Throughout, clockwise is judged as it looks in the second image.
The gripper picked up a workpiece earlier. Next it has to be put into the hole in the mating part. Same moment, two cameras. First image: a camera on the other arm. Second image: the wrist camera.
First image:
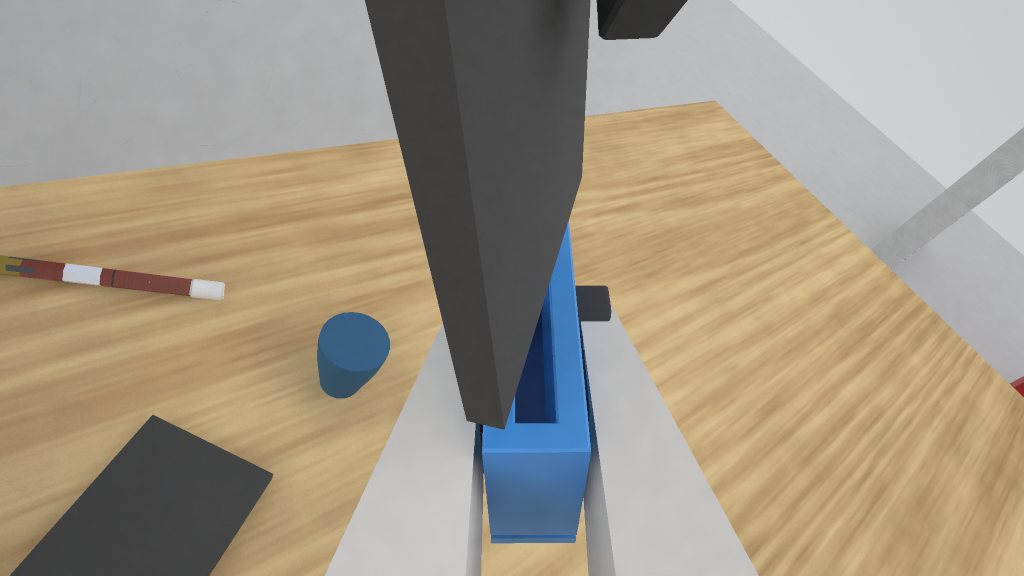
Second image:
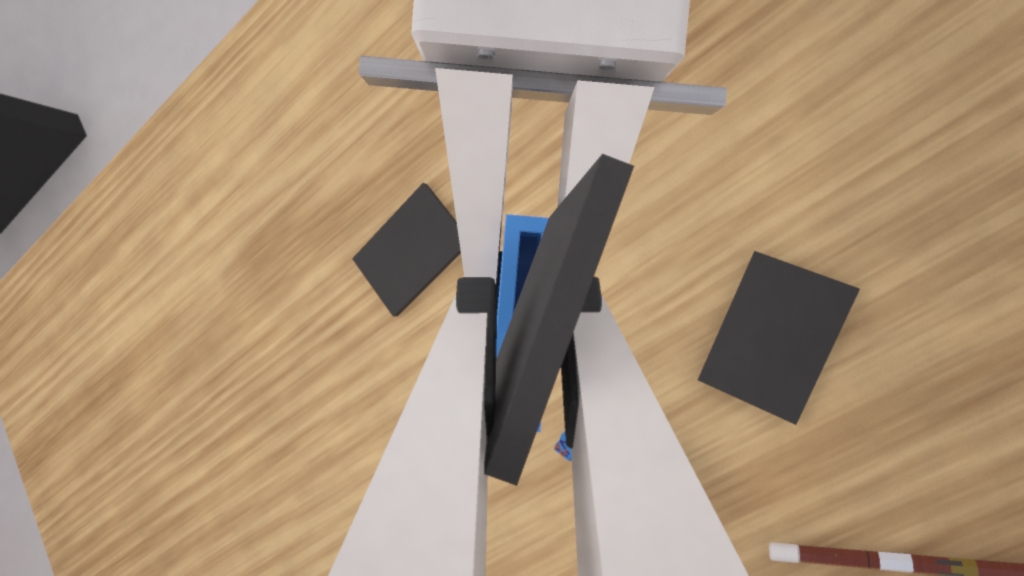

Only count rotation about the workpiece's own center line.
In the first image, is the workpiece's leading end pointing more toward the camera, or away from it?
away

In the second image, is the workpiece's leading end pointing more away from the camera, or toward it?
away

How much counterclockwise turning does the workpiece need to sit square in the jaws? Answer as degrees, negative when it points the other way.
21
